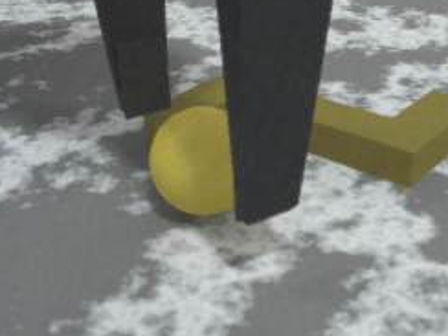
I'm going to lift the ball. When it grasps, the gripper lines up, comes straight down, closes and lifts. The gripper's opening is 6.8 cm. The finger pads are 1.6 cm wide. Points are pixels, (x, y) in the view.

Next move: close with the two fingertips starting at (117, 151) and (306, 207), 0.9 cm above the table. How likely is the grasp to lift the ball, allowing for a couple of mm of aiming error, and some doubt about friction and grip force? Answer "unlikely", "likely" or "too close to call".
likely
